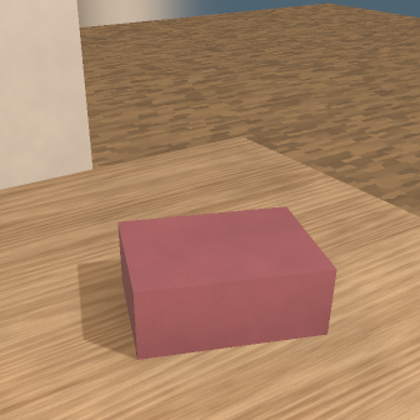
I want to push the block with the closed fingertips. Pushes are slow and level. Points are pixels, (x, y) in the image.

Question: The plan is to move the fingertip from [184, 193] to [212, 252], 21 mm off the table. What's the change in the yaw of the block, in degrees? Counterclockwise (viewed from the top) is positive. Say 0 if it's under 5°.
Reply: 0

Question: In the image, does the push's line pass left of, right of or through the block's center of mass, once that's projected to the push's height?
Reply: Through it

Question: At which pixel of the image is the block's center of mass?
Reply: [218, 276]

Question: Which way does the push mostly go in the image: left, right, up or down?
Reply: down
